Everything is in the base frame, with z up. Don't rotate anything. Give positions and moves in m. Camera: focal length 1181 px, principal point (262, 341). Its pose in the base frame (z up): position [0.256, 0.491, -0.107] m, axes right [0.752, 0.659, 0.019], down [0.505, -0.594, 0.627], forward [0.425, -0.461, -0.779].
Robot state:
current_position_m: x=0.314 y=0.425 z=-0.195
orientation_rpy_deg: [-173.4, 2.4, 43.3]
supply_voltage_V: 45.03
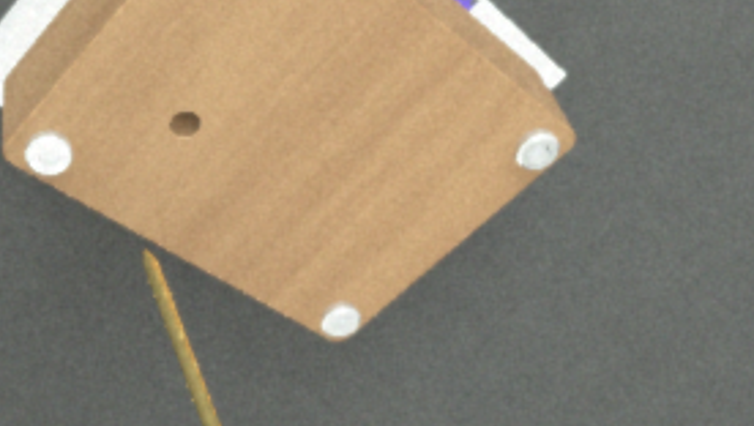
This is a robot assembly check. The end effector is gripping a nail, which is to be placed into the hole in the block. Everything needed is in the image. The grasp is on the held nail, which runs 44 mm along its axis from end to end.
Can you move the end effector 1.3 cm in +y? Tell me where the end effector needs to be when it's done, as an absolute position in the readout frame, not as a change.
x=0.314 y=0.438 z=-0.195
